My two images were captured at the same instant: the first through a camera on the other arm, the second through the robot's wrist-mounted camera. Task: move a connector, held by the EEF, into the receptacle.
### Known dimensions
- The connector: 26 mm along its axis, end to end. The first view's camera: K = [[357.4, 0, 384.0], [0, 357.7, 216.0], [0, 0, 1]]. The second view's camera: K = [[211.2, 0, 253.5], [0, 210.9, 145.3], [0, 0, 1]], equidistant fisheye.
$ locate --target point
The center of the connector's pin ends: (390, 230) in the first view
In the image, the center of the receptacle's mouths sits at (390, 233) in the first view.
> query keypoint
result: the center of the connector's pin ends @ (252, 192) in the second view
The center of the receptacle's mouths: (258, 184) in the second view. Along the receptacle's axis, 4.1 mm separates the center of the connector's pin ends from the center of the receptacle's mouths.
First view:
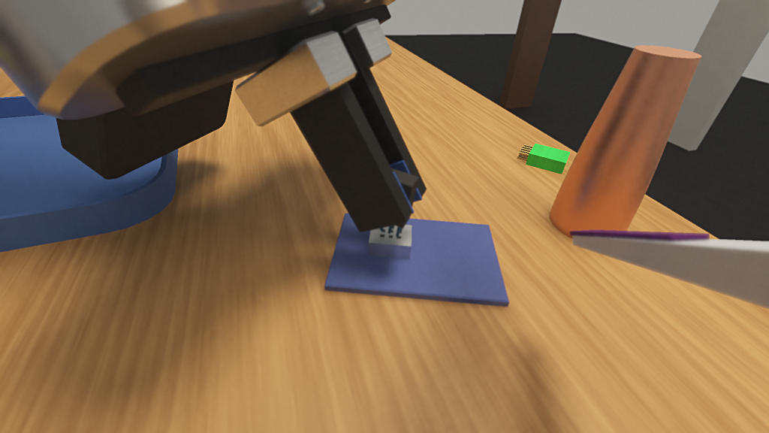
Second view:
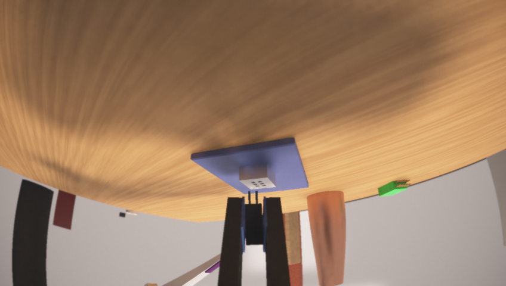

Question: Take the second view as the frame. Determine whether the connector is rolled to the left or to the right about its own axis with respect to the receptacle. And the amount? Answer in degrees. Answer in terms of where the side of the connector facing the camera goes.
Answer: Right, 18 degrees

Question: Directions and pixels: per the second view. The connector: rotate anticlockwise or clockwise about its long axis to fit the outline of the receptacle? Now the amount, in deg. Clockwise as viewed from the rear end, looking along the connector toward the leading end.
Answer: Anticlockwise, 18 degrees

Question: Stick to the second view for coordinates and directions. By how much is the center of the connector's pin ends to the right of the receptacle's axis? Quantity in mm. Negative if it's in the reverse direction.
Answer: -2.8

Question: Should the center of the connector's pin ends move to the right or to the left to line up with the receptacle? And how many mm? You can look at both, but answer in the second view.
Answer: Right, 2.8 mm

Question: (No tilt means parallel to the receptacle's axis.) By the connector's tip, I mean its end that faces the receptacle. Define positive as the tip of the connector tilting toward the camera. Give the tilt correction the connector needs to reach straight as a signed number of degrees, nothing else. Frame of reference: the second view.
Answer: -5

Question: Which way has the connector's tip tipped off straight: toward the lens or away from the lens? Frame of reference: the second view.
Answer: Toward the lens, by 5°.

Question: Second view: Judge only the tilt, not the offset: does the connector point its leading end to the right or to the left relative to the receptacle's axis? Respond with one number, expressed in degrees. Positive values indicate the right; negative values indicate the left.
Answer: -1
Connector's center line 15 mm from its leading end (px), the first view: (396, 200)
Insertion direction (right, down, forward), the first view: [-0.05, 0.80, 0.59]
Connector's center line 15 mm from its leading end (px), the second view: (253, 222)
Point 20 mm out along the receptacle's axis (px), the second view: (259, 223)
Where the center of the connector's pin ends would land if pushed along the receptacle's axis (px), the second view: (252, 184)
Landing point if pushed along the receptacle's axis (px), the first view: (390, 238)
